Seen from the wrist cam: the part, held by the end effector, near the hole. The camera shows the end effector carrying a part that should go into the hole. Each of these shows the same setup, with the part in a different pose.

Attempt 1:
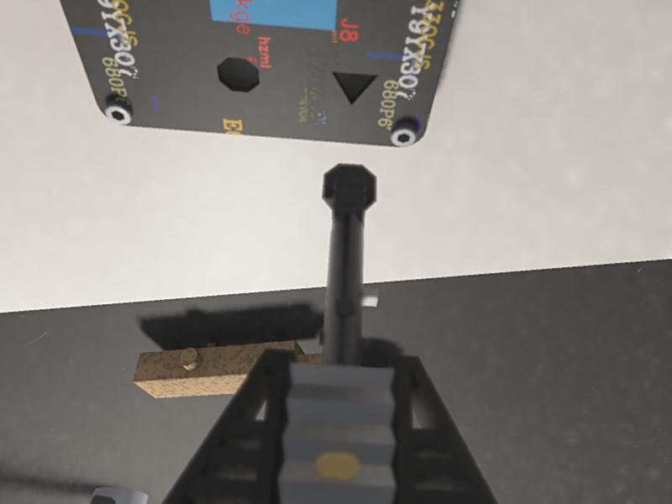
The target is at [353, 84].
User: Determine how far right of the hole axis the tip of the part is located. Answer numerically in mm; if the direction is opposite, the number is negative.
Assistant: 0
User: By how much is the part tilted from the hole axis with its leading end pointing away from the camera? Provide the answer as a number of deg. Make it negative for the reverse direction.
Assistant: 0
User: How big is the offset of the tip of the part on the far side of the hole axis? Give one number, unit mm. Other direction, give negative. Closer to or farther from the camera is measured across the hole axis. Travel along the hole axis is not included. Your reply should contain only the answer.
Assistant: -2
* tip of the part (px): [350, 168]

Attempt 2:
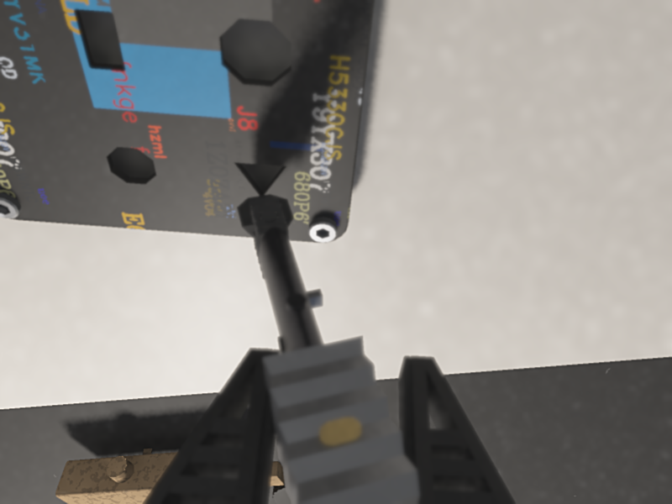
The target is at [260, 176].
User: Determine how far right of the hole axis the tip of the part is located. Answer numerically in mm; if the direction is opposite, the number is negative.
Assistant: 1
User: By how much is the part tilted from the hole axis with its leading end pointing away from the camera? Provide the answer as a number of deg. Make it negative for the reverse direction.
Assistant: 8
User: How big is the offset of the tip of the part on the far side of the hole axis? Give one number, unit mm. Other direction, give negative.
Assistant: 4
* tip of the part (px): [259, 201]

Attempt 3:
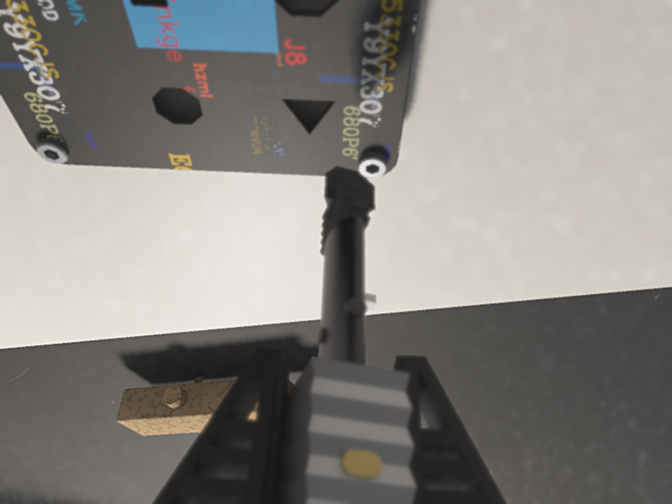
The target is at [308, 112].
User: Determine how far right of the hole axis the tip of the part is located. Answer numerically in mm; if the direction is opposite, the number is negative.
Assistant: 8
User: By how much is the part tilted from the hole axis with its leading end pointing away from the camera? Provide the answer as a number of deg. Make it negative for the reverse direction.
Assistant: 2
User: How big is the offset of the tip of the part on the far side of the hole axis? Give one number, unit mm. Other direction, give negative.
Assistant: 7
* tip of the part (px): [345, 173]

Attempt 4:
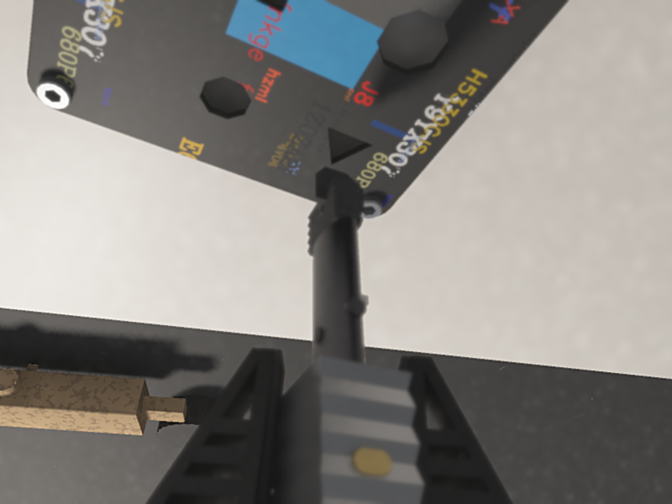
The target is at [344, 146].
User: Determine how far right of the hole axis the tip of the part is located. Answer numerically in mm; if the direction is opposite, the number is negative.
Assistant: -2
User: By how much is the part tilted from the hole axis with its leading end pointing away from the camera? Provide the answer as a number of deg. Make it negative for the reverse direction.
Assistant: -1
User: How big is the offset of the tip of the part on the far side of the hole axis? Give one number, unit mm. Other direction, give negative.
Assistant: -1
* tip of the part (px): [332, 174]

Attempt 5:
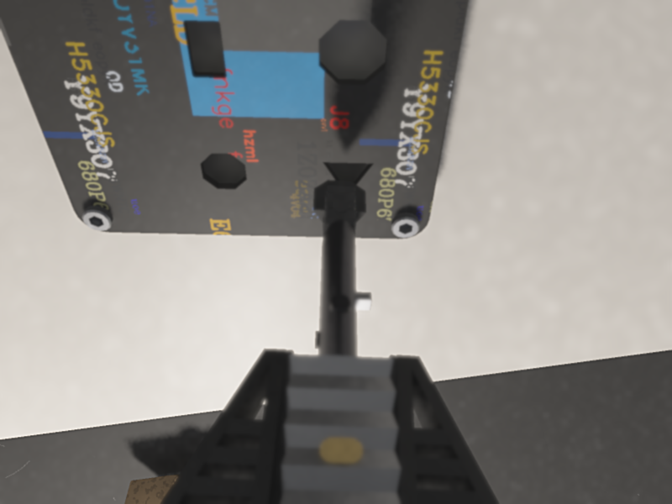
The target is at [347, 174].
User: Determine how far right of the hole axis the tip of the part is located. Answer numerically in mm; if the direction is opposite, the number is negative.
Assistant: -2
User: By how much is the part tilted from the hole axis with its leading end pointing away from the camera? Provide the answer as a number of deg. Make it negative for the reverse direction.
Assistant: -3
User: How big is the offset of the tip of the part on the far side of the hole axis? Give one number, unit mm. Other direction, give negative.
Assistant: -1
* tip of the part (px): [339, 185]

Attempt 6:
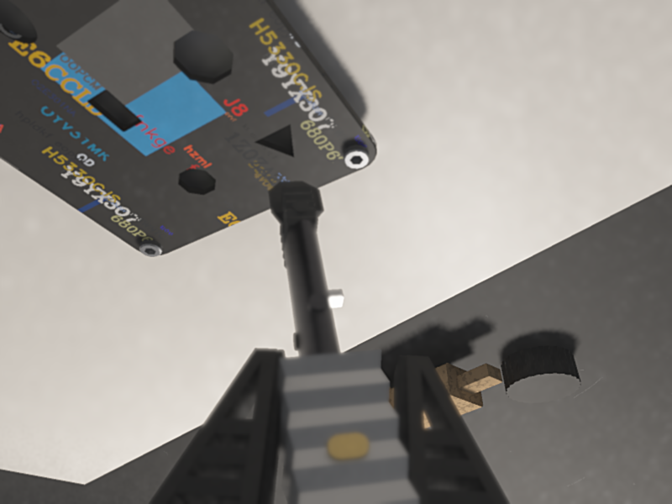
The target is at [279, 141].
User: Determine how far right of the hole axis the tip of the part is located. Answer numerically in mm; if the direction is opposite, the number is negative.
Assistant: 3
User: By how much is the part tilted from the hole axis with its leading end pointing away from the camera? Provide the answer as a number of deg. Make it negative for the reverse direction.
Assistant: 6
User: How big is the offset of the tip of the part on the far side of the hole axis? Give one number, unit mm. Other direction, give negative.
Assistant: -9
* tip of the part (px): [290, 186]

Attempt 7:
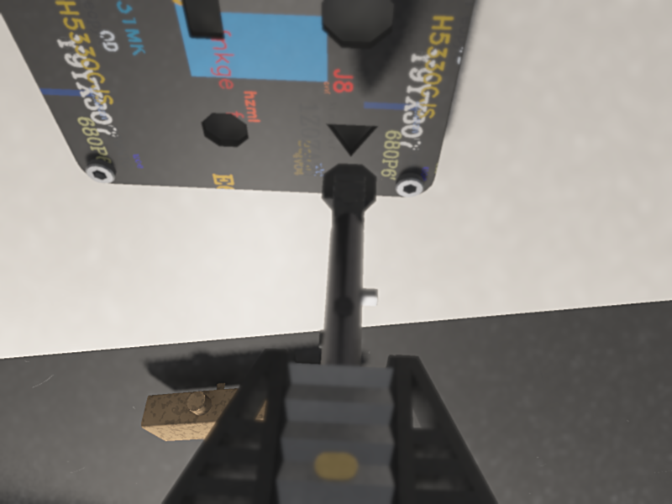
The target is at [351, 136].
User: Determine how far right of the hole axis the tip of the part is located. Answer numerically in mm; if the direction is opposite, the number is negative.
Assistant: 0
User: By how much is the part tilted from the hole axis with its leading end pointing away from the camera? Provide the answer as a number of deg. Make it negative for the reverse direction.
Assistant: 0
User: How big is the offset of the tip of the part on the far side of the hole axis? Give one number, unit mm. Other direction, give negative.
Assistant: 0
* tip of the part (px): [350, 168]

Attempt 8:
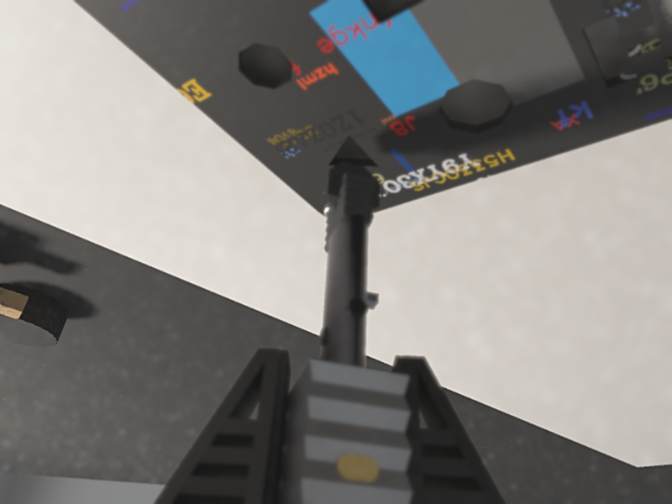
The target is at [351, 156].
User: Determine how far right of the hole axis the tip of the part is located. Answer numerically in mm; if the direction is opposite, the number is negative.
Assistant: 0
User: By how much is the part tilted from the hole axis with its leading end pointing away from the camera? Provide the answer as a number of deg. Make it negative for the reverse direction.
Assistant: 4
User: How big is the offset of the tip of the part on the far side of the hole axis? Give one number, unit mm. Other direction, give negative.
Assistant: -1
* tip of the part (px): [350, 168]
